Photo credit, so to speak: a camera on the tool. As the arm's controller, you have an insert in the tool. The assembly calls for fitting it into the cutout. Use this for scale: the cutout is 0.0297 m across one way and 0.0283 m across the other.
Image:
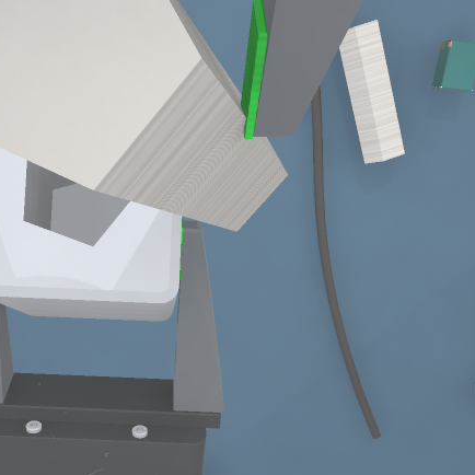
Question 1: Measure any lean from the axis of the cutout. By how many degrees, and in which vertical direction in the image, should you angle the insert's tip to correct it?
8.1° down
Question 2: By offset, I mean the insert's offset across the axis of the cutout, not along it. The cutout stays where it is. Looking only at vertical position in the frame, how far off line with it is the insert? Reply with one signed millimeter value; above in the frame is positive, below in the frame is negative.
-1.6 mm
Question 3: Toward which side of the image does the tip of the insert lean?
Right
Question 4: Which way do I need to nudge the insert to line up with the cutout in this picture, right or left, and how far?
Left, 34.7 mm
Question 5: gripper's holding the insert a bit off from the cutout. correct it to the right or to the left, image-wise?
to the left
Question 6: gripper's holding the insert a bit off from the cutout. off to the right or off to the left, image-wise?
to the right
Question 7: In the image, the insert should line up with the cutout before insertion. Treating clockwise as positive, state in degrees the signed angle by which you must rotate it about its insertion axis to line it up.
-5.1°
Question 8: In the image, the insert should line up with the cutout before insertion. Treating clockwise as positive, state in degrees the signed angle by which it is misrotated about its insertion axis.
+5.1°
